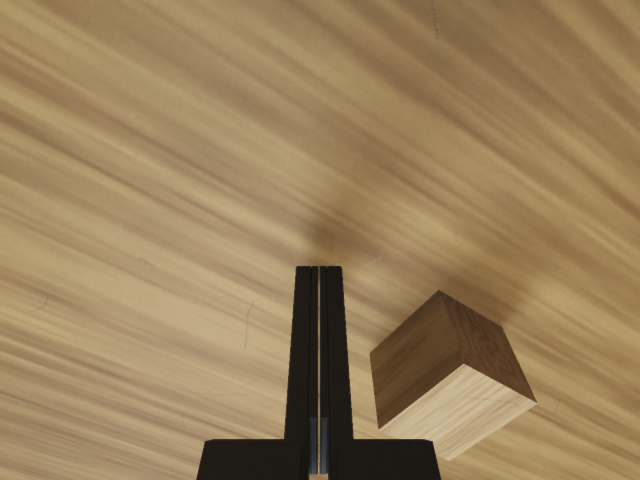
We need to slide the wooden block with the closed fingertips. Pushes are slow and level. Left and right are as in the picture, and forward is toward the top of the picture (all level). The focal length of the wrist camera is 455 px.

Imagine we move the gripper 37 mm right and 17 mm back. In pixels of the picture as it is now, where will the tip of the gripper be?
(463, 343)

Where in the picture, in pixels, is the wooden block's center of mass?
(444, 375)

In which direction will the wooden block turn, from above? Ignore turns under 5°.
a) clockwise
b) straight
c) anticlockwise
a
